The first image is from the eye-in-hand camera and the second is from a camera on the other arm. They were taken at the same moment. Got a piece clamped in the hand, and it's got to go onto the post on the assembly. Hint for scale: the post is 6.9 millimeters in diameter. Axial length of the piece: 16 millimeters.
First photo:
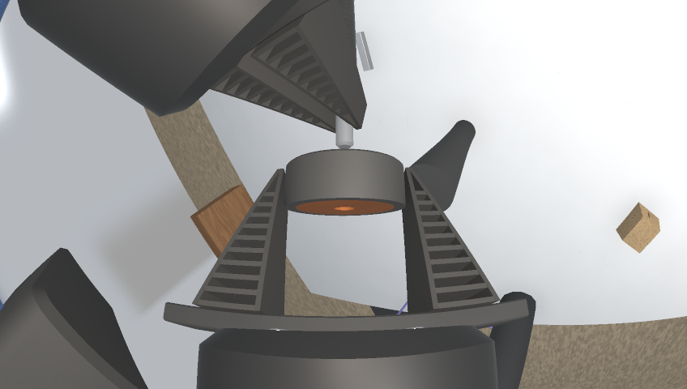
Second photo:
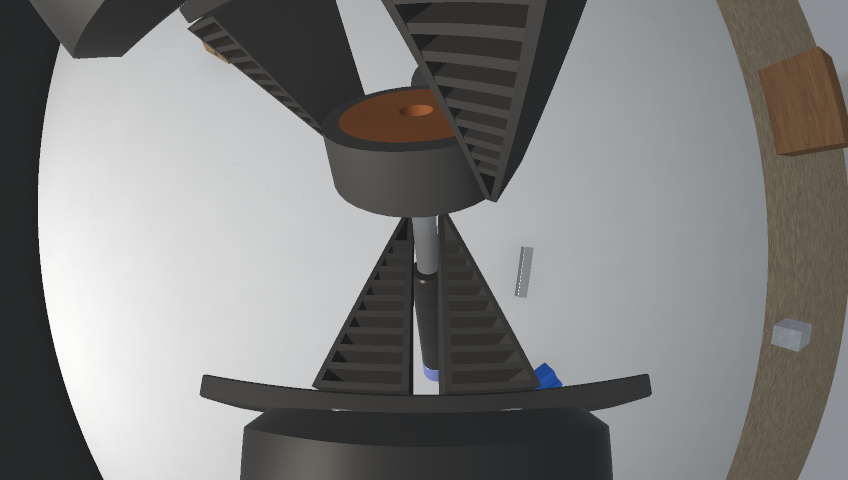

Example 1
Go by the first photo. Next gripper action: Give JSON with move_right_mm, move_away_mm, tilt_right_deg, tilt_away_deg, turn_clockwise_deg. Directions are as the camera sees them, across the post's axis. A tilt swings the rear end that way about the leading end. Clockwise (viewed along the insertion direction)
{"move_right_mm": 0.0, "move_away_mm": -0.3, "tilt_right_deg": 0, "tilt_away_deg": 0, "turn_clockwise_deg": 0}
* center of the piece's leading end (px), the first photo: (344, 168)
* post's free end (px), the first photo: (344, 146)
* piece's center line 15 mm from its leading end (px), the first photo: (345, 207)
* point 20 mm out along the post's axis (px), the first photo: (345, 197)
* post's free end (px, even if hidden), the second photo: (422, 195)
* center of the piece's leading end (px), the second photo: (420, 167)
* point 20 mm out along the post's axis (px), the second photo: (416, 126)
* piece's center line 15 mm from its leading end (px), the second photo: (416, 112)
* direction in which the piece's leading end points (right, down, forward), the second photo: [0.06, 0.76, 0.65]
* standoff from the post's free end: 8.6 mm
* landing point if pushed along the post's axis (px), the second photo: (422, 195)
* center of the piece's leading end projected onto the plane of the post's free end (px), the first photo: (344, 147)
